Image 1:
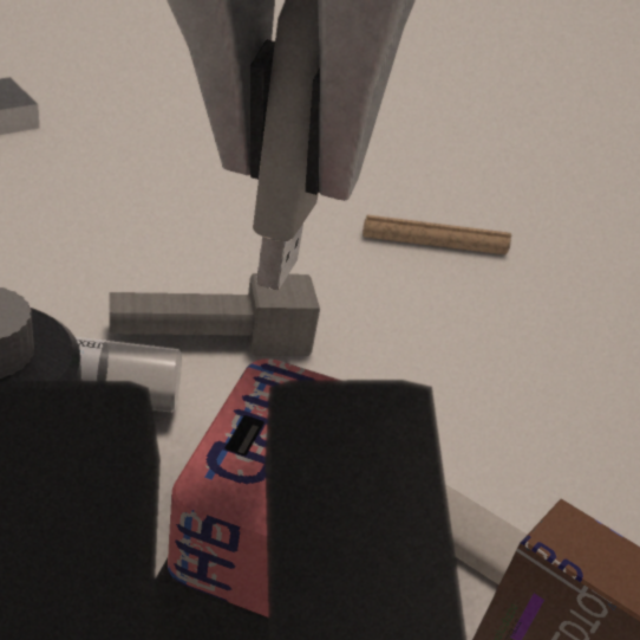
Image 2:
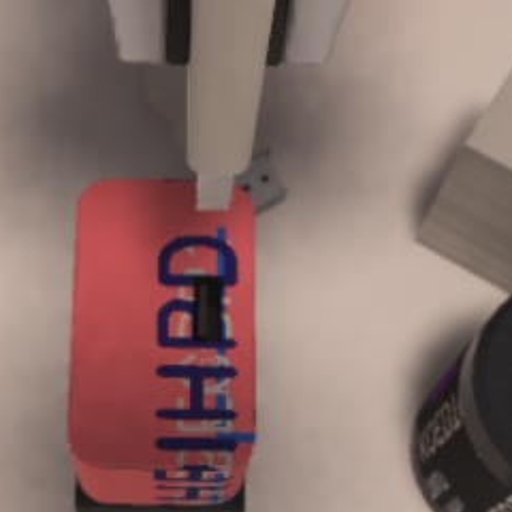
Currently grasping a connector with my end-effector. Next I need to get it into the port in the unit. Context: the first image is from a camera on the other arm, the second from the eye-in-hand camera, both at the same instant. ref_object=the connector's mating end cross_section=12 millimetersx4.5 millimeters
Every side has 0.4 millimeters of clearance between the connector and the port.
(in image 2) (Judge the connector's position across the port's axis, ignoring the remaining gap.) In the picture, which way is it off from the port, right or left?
left
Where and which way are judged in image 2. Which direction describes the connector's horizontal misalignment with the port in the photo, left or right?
Left
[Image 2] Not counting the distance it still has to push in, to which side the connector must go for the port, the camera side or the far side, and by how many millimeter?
To the far side, 1.2 mm.
